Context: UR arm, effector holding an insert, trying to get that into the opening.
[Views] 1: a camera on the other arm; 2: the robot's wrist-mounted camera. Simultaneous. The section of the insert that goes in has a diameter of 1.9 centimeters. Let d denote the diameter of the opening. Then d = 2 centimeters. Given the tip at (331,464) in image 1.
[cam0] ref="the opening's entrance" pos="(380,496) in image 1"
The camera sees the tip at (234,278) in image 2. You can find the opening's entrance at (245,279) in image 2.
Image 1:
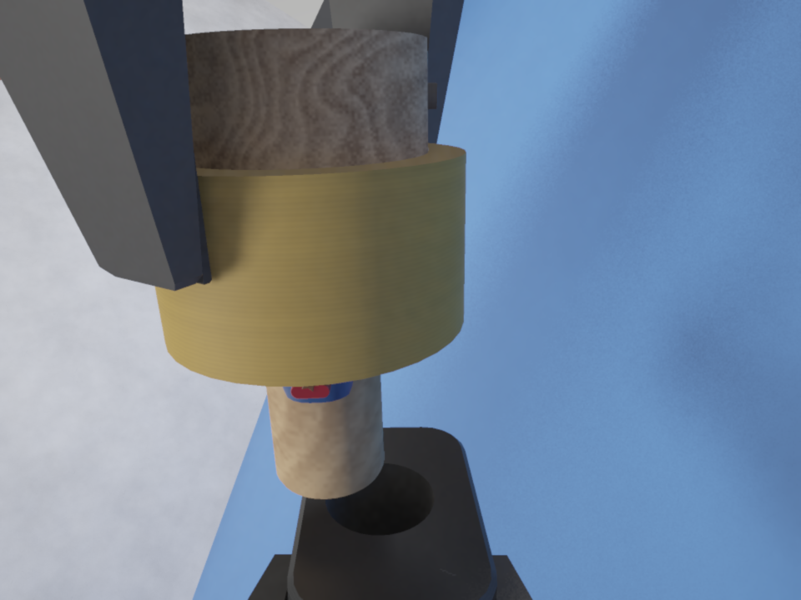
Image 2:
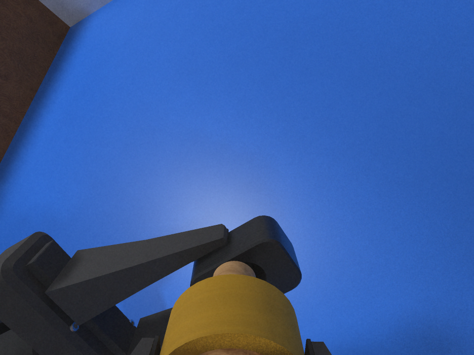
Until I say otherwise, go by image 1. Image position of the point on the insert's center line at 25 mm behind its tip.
(320,336)

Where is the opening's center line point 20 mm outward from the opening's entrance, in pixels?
(379,400)

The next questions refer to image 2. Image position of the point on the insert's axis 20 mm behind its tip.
(233,310)

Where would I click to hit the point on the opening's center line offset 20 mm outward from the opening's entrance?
(247,311)

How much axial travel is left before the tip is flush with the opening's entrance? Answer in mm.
7.5 mm

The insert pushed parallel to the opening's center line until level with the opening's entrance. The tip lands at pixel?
(234,267)

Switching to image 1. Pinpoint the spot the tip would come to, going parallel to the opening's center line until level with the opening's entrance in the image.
(332,499)

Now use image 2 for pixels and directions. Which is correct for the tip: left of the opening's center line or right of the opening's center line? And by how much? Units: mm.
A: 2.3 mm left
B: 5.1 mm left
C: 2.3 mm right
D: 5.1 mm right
B

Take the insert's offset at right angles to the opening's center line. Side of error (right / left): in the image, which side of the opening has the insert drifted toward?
Left

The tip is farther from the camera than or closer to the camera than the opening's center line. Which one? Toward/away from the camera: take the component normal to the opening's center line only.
closer

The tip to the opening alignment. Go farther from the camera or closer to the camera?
farther

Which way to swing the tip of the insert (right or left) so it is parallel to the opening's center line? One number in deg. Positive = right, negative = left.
-1

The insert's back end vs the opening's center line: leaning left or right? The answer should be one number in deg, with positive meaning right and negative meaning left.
-1

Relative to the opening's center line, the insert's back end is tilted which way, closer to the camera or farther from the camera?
closer

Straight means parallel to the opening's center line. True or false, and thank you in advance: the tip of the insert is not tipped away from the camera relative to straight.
False
